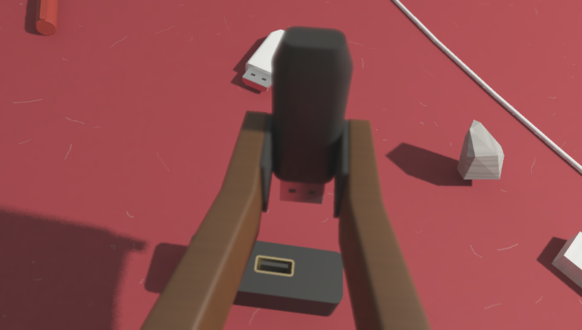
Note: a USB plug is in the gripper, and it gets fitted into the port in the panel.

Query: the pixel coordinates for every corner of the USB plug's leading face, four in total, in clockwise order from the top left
(281, 187), (323, 191), (322, 204), (279, 201)
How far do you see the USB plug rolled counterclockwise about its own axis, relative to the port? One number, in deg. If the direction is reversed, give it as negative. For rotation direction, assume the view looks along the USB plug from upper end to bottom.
0.0
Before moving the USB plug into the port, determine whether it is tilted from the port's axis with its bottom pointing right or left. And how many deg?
right, 6.8°
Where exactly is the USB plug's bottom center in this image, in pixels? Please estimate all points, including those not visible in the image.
(301, 196)
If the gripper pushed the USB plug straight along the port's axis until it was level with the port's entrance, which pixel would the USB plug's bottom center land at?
(282, 258)
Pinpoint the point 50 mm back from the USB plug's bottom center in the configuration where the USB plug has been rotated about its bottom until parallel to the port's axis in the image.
(344, 57)
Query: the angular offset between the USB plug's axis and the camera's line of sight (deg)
32.9°
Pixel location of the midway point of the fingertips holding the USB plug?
(306, 142)
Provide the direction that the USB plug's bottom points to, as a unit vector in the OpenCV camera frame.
[-0.03, 0.60, 0.80]
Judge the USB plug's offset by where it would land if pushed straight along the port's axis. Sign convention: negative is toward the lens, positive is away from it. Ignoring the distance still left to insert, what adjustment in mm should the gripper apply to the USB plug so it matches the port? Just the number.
-3.7
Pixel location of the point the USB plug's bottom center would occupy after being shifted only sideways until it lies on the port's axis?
(291, 204)
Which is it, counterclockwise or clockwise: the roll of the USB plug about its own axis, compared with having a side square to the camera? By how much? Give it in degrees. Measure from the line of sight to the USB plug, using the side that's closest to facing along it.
0.0°
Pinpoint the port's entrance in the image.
(274, 265)
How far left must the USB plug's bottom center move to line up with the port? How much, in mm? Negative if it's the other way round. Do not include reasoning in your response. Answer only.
2.0
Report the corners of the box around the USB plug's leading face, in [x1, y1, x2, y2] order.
[279, 187, 323, 204]
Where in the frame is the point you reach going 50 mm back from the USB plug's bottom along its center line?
(313, 53)
